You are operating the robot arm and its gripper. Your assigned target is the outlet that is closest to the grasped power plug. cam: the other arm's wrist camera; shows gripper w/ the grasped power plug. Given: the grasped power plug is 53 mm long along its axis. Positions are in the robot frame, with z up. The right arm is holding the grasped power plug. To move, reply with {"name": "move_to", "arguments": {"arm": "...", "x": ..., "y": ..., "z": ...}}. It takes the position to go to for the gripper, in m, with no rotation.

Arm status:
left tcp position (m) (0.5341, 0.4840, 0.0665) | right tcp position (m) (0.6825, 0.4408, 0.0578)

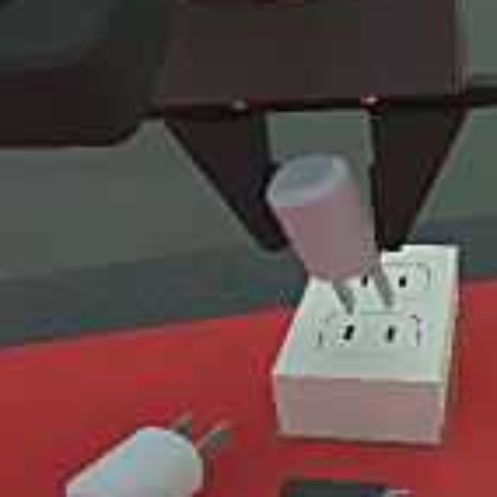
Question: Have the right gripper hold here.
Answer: {"name": "move_to", "arguments": {"arm": "right", "x": 0.6825, "y": 0.4408, "z": 0.0578}}
